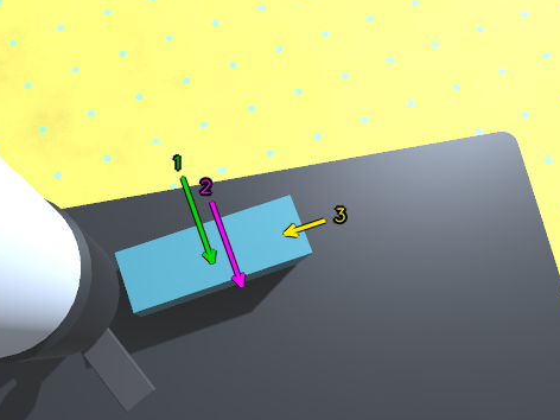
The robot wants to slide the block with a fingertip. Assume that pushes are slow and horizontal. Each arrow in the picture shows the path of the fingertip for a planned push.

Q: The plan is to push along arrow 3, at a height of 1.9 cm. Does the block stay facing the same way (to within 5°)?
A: Yes
